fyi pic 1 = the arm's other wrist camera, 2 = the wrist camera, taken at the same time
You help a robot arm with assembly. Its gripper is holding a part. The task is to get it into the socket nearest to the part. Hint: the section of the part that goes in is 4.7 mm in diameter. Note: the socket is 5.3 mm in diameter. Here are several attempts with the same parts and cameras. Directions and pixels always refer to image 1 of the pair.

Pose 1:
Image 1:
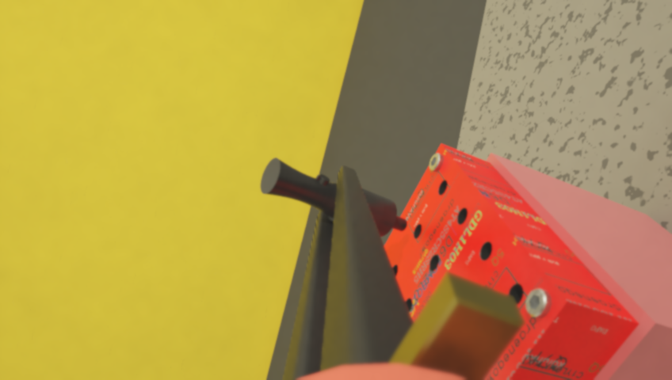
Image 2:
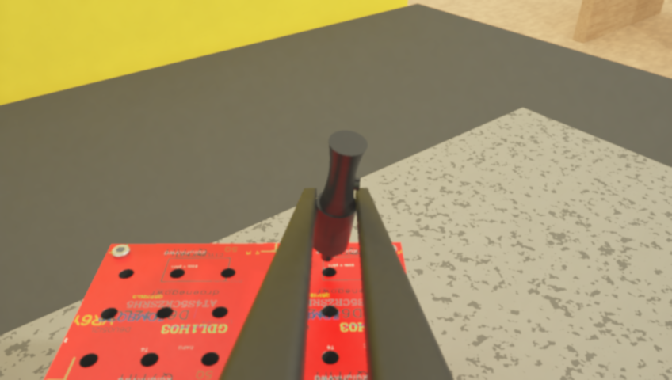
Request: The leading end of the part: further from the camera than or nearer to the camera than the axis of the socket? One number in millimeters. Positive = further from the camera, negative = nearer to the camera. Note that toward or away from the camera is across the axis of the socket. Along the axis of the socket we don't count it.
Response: 2.9
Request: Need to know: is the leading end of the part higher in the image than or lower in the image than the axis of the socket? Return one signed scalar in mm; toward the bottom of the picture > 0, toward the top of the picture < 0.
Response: -0.4
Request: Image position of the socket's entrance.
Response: [417, 231]
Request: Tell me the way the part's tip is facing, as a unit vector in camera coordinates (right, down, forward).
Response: [0.81, 0.31, 0.51]

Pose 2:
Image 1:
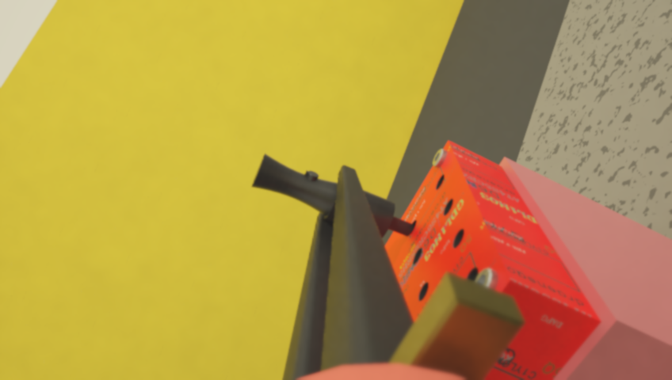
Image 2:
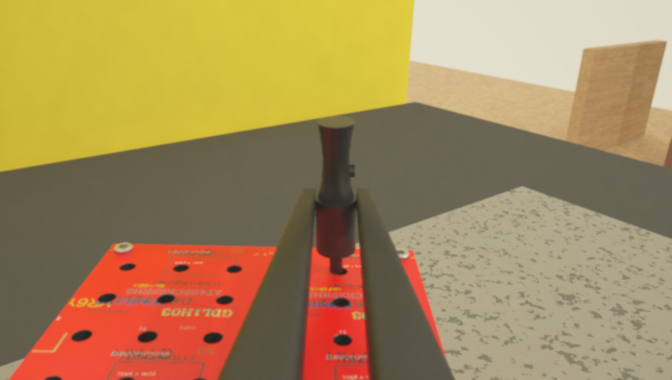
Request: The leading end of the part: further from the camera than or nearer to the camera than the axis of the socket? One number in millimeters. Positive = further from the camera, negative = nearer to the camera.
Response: 0.4
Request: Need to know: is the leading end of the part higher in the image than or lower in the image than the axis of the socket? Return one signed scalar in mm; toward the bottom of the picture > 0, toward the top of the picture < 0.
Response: 1.2
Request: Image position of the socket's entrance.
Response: [412, 227]
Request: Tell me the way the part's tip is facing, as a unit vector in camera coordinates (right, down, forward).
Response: [0.91, 0.37, 0.17]

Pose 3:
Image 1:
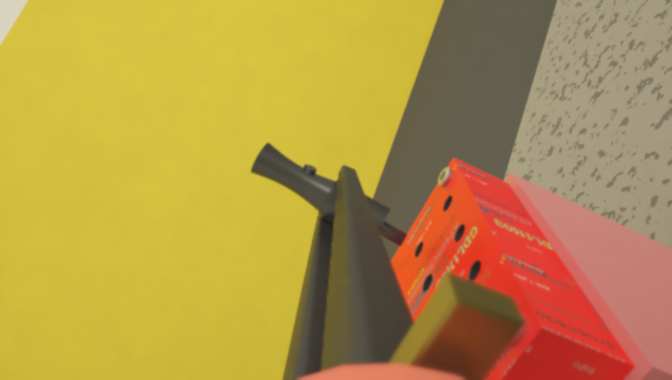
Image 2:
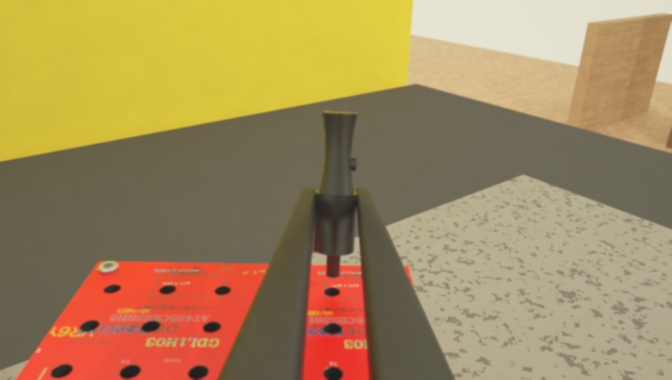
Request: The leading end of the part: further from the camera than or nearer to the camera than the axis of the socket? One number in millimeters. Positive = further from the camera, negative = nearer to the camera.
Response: 1.4
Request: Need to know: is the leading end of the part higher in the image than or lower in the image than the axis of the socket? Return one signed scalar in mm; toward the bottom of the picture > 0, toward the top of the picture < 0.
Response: -0.8
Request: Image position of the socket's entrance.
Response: [418, 249]
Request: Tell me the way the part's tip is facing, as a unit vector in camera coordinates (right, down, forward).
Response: [0.87, 0.50, -0.05]
